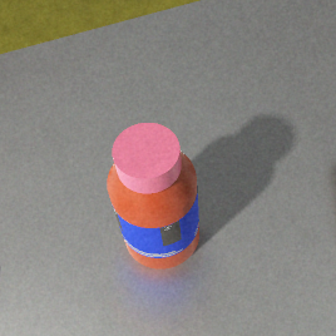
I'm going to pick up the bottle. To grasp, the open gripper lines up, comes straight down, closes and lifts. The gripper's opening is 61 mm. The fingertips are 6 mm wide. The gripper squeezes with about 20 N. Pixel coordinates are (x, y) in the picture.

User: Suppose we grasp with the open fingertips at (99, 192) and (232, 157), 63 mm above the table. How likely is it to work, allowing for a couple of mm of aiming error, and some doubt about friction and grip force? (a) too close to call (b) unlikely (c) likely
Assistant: a
